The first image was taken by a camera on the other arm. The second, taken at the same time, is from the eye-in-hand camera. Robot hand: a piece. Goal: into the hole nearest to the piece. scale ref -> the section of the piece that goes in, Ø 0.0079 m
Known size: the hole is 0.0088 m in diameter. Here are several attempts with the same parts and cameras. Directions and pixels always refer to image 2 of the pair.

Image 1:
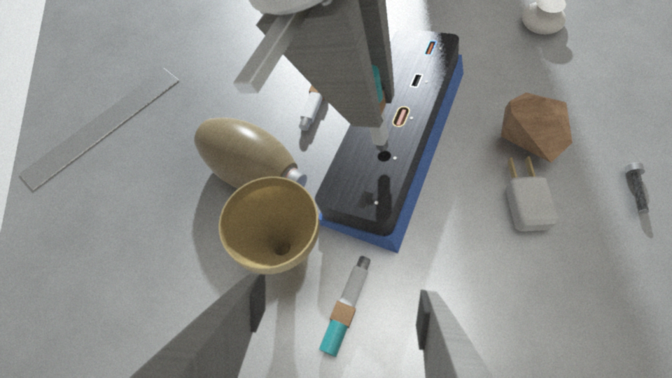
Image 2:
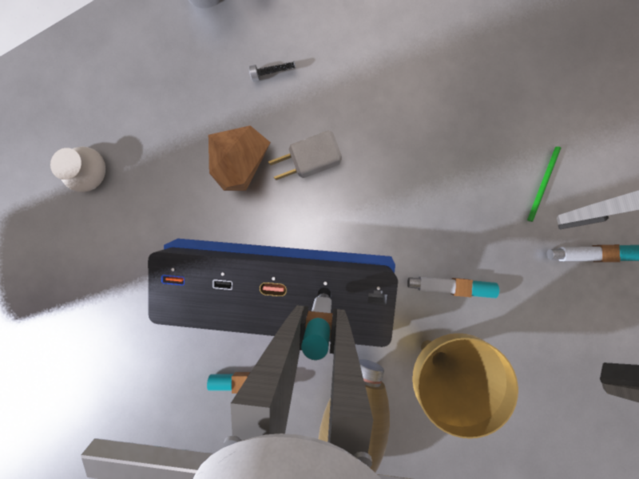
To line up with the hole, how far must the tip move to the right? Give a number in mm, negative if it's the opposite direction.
0.0
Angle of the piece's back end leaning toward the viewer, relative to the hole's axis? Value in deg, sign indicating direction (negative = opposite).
0

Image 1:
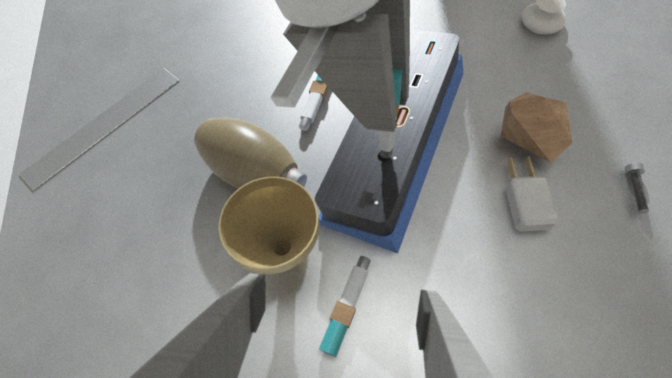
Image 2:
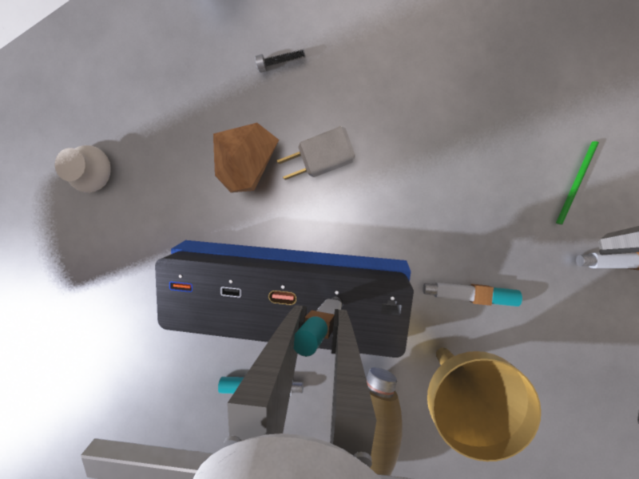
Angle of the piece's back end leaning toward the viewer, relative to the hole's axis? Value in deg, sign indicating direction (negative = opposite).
+5

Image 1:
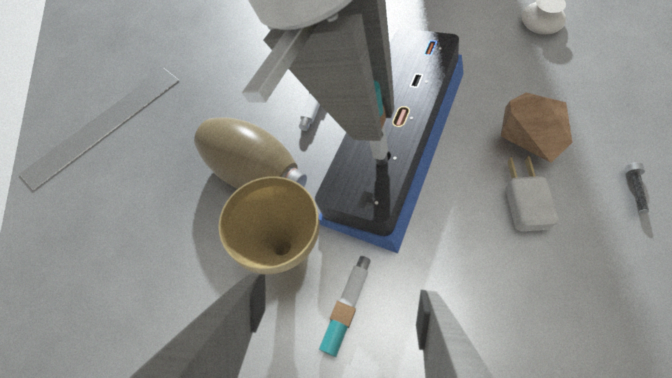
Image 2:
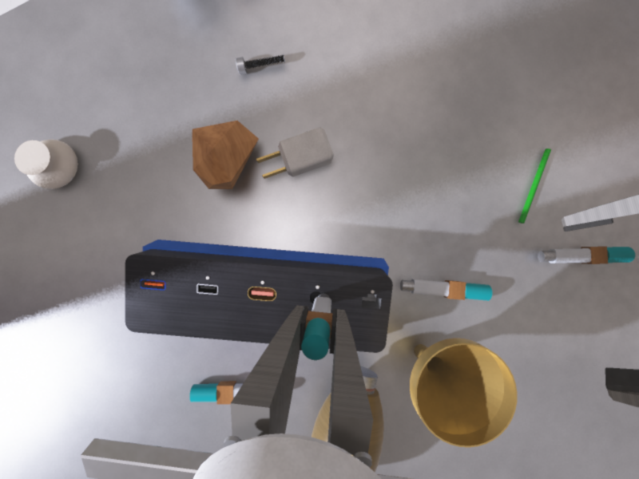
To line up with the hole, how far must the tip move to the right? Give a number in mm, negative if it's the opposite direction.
-4.5
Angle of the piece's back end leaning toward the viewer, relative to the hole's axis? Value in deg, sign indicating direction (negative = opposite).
0
